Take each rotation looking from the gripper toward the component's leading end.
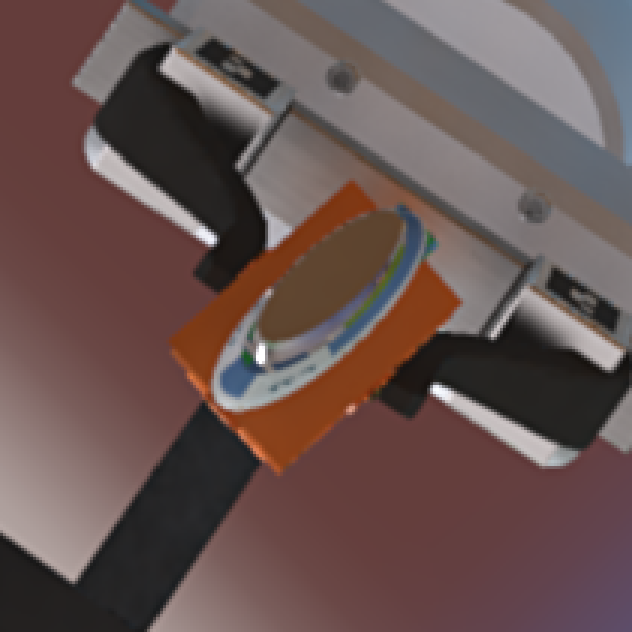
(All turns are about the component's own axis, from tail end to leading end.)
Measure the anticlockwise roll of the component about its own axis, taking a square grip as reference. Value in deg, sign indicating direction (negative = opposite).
+14

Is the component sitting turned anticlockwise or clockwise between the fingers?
Anticlockwise
